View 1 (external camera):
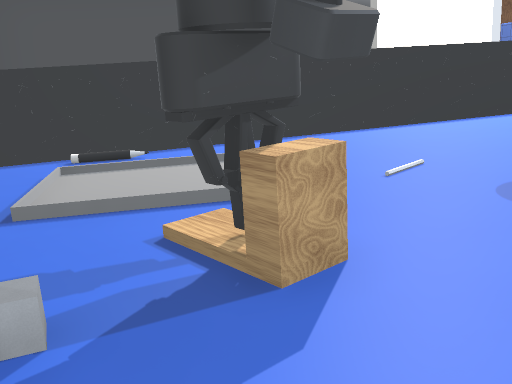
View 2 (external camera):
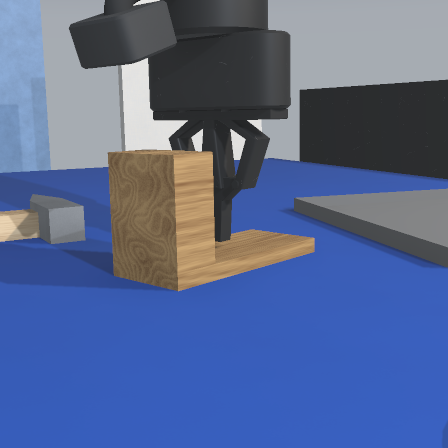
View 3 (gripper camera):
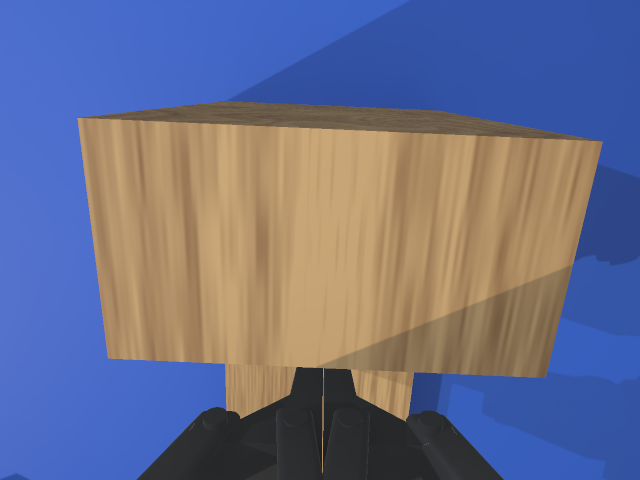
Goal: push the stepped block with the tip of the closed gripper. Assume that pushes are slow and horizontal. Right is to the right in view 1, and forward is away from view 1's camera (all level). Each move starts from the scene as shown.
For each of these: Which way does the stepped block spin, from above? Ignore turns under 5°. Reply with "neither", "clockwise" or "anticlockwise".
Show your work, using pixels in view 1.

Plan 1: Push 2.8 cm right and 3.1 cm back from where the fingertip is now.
Center of mass: [275, 217]
Path: [245, 226] to [291, 240]
The line of the push goes through the center of mass.
That leaves almost no lever to turn it.
Answer: neither

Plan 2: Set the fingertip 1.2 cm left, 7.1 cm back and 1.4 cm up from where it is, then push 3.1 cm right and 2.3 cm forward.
Center of mass: [275, 217]
Path: [217, 244] to [276, 227]
Looking along the push, its line passes 2.1 cm right of the center of mass.
Pushing on the right turns it counterclockwise.
Answer: anticlockwise

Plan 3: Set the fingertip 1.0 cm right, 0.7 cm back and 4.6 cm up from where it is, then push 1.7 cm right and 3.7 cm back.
Center of mass: [275, 217]
Path: [256, 157] to [287, 168]
Looking along the push, its line passes 0.2 cm right of the center of mass.
That leaves almost no lever to turn it.
Answer: neither
